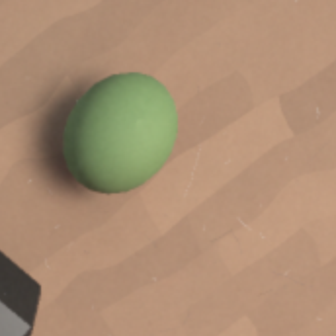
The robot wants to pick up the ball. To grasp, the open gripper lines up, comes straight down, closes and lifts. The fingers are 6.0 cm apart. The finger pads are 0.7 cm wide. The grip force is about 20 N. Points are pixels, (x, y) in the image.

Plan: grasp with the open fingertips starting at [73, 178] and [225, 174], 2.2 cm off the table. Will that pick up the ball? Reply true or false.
false
